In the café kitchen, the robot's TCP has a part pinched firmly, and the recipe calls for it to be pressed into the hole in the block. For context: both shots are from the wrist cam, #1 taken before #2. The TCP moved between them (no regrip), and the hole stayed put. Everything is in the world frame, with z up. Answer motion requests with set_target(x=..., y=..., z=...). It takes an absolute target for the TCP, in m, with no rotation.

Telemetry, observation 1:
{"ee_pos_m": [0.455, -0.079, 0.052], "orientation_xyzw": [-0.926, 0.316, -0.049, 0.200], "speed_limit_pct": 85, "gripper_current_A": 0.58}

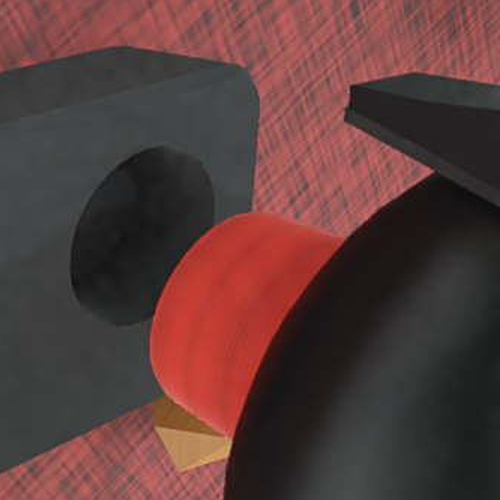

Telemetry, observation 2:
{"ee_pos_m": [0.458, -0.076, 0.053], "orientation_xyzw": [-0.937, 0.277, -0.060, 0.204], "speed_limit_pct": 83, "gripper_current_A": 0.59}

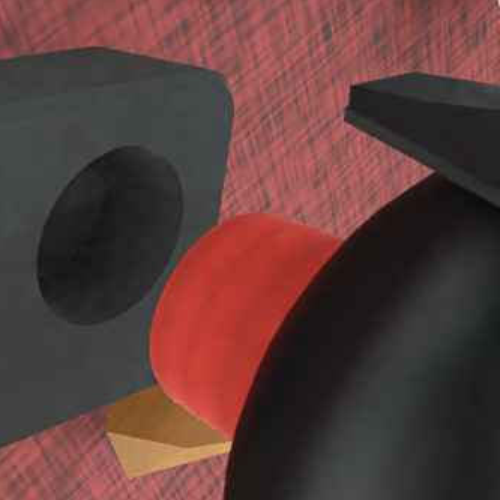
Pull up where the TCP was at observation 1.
[0.455, -0.079, 0.052]
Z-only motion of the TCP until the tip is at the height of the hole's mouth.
set_target(x=0.458, y=-0.076, z=0.037)
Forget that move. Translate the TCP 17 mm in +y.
set_target(x=0.458, y=-0.059, z=0.053)
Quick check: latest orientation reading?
[-0.937, 0.277, -0.060, 0.204]
